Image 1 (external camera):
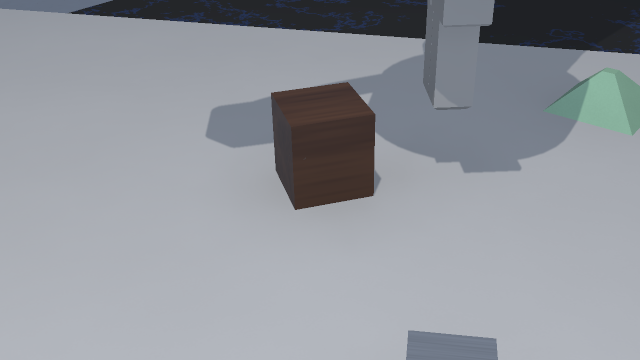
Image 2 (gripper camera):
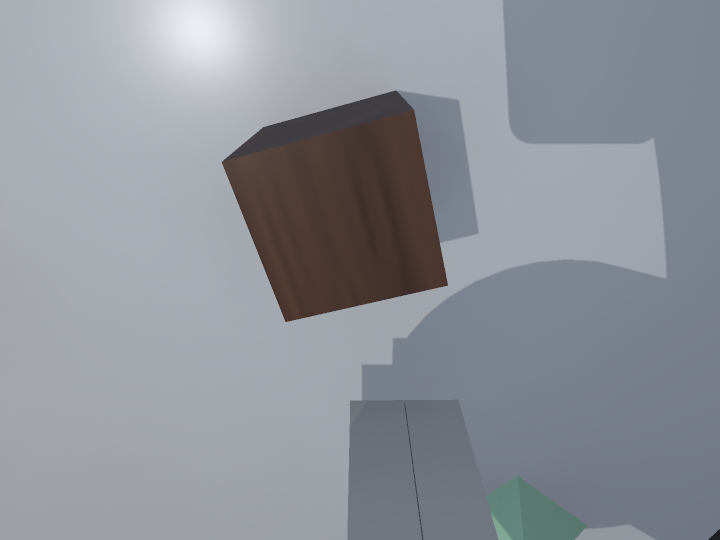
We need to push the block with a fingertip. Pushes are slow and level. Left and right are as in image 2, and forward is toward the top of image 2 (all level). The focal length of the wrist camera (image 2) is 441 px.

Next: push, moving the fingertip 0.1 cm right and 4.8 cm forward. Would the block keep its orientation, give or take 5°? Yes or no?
No

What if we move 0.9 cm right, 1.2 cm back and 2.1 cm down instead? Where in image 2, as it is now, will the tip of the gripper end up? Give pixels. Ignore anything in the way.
(426, 396)

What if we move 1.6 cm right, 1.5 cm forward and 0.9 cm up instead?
(486, 398)

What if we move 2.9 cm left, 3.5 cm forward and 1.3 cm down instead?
(277, 265)

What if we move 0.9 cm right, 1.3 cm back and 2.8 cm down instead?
(420, 381)
